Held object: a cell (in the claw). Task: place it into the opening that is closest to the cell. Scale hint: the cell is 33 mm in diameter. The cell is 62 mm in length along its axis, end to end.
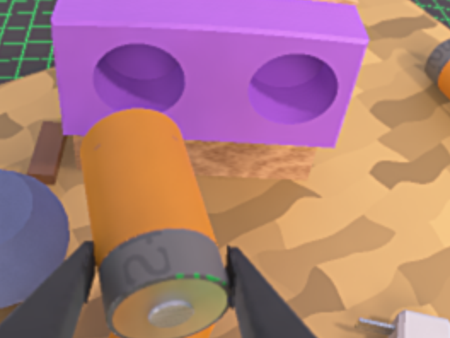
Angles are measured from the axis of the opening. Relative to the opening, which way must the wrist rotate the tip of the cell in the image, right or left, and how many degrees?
Right, 13 degrees
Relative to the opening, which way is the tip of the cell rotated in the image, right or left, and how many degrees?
Left, 13 degrees
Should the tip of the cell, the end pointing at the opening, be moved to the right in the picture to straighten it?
Yes
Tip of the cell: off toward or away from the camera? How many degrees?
Away, 2°
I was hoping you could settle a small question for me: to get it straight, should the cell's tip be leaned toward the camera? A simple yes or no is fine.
Yes
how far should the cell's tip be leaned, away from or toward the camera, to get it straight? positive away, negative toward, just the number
-2°
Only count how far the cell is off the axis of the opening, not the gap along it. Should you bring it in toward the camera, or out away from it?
Out away from it
